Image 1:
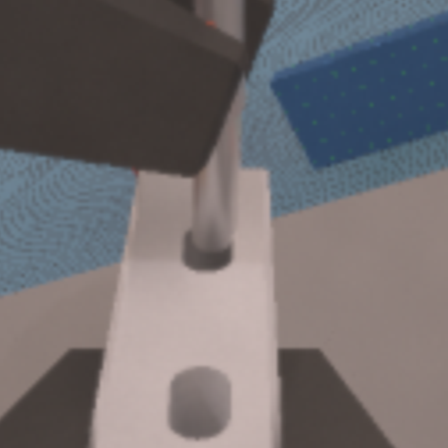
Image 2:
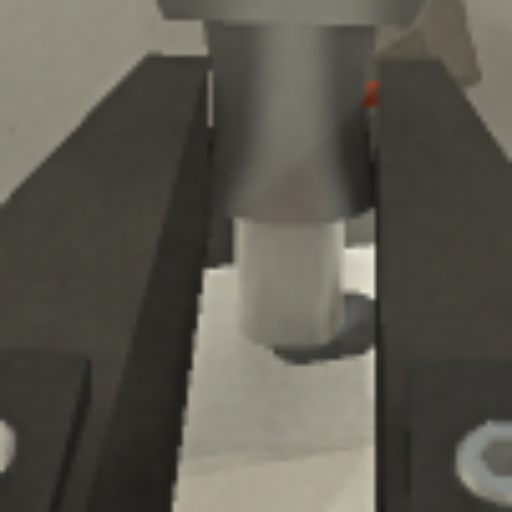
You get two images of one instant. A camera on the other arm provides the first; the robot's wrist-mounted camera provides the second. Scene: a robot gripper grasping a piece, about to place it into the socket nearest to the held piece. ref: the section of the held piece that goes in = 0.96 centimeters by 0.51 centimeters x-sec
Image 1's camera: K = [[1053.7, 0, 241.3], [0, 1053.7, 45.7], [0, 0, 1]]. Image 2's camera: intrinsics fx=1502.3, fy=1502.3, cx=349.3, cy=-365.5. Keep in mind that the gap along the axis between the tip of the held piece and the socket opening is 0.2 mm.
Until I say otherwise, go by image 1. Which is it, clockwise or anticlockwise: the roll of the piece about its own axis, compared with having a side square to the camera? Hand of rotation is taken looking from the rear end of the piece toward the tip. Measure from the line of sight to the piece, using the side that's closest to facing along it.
Clockwise
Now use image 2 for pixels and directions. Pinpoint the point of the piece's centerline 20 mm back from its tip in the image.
[290, 181]
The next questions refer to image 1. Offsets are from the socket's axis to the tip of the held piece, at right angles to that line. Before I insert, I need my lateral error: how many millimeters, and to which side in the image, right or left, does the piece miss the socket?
1.0 mm, right
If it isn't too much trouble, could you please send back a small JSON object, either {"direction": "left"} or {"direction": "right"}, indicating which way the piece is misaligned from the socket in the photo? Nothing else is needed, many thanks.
{"direction": "right"}
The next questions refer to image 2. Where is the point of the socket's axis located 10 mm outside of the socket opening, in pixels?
[326, 262]
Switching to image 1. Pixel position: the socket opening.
[207, 247]
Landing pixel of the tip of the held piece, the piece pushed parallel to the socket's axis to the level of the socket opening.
[215, 234]
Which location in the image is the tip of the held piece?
[215, 232]
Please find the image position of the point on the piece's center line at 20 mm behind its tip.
[218, 94]
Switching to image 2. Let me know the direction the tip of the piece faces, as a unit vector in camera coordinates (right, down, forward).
[-0.02, 0.84, 0.54]
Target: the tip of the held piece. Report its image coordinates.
[289, 321]
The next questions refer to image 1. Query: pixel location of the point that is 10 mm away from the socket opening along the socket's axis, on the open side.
[206, 179]
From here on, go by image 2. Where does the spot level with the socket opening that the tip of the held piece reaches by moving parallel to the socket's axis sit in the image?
[289, 323]
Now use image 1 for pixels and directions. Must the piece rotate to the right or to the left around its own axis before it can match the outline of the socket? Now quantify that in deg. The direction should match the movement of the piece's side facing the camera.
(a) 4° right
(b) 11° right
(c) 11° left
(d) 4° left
b
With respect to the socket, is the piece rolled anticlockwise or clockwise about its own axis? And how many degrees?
11° clockwise
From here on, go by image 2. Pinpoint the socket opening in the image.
[325, 327]
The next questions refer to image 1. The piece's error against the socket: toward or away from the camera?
Away
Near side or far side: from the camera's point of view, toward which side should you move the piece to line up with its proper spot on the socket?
Near side
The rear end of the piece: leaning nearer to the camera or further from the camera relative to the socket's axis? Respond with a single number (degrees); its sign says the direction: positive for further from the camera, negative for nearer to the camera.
-1
